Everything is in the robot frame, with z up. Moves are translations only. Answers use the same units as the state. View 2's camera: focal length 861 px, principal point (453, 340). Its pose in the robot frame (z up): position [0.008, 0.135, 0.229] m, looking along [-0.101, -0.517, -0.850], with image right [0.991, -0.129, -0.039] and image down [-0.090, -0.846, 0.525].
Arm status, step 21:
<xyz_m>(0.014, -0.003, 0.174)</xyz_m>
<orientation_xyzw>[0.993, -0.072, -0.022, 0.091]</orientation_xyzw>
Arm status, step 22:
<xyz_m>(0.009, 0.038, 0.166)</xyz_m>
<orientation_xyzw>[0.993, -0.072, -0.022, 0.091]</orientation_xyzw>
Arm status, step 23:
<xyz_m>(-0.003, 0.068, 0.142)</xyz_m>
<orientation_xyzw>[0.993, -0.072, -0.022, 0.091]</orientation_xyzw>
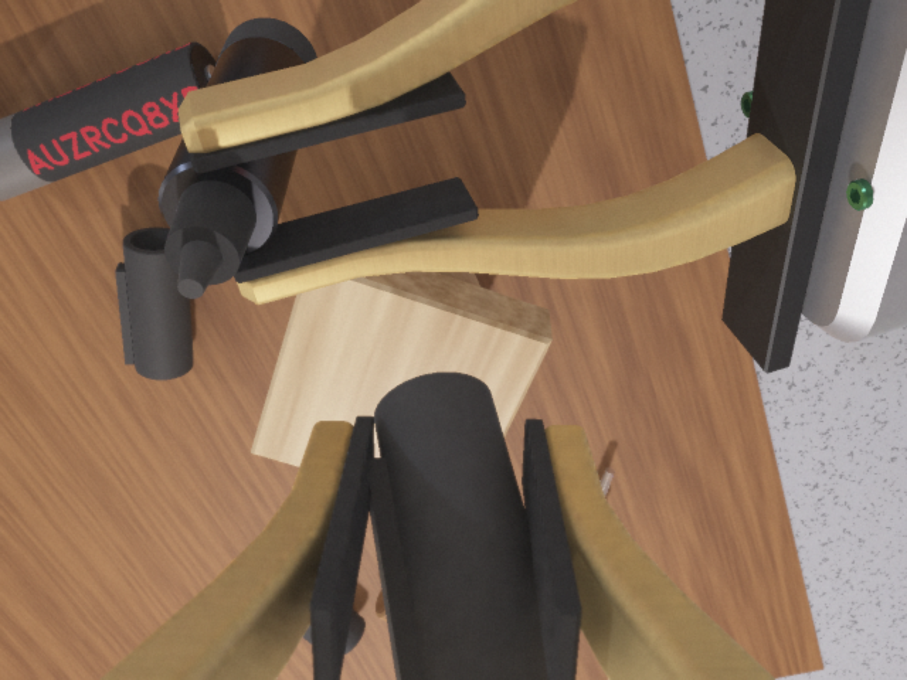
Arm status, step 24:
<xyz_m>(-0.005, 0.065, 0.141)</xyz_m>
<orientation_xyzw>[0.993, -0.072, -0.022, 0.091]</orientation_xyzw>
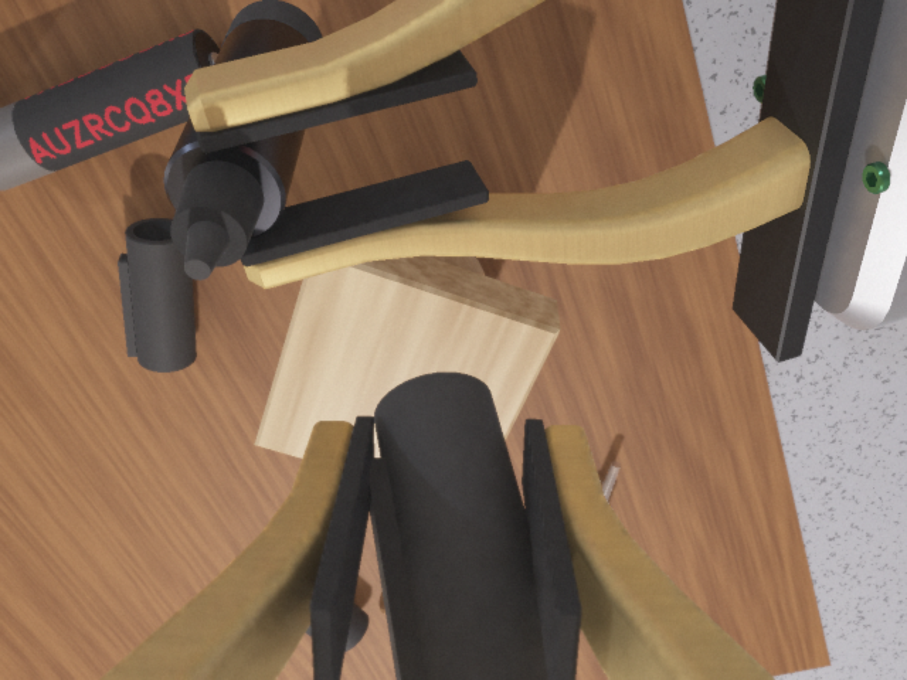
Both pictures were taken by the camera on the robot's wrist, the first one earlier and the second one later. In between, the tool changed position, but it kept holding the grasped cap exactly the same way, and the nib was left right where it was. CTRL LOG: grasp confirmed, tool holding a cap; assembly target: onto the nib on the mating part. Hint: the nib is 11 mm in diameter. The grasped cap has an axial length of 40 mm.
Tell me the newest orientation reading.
[0.993, -0.072, -0.022, 0.091]
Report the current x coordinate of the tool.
-0.005 m
